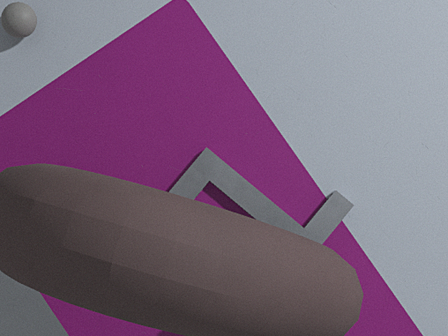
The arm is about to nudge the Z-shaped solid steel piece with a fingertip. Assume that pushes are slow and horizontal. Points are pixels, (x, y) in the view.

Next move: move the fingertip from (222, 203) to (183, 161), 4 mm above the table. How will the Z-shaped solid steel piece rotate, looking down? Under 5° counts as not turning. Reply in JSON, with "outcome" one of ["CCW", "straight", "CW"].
{"outcome": "CW"}
